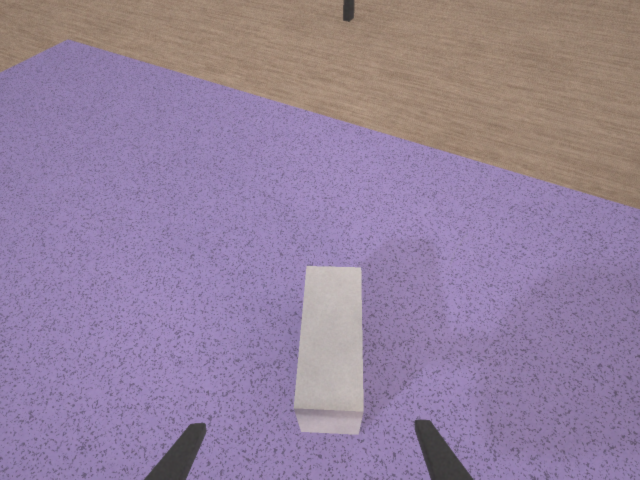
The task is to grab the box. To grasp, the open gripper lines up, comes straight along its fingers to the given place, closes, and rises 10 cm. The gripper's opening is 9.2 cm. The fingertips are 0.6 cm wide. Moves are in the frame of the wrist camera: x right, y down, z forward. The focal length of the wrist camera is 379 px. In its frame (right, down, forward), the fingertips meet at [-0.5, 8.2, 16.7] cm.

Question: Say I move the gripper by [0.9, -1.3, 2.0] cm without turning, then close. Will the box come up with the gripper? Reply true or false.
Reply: true

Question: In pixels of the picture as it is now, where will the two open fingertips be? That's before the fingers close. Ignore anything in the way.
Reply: [235, 381] and [421, 378]

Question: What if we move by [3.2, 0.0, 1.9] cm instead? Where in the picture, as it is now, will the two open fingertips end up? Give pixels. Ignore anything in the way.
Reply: [282, 408] and [469, 405]

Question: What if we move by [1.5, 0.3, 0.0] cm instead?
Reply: [240, 433] and [449, 430]

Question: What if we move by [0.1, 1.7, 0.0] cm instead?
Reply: [208, 466] and [416, 463]

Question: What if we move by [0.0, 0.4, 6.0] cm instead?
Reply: [236, 385] and [389, 382]
